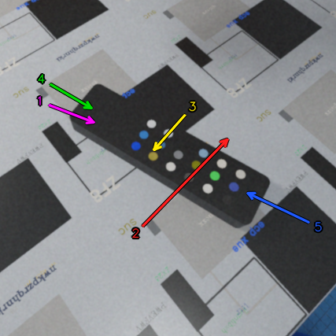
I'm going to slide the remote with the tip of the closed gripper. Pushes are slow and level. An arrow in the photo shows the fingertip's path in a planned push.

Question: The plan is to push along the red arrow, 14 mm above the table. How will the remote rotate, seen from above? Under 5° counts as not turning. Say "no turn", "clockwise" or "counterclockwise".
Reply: counterclockwise
